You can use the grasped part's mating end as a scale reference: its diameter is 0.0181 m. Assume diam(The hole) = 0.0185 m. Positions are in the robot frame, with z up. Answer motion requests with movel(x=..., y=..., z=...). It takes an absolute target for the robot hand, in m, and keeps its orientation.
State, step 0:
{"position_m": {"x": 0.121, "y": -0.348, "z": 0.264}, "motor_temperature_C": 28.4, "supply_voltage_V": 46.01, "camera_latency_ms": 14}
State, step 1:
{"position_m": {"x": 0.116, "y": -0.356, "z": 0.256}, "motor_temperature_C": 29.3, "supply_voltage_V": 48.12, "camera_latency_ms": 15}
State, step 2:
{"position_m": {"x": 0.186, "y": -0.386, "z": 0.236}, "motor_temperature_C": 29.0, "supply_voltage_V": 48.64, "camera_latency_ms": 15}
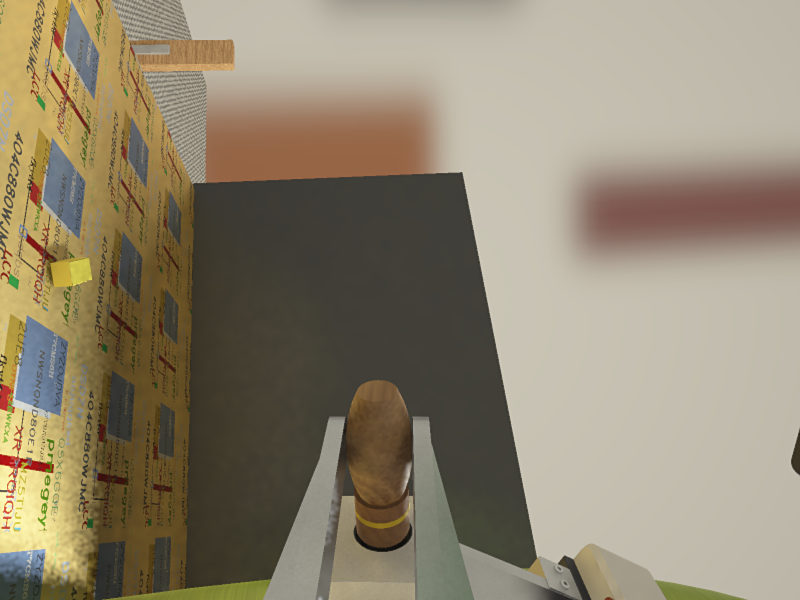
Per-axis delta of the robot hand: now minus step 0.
{"x": 0.065, "y": -0.038, "z": -0.028}

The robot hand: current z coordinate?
0.236 m
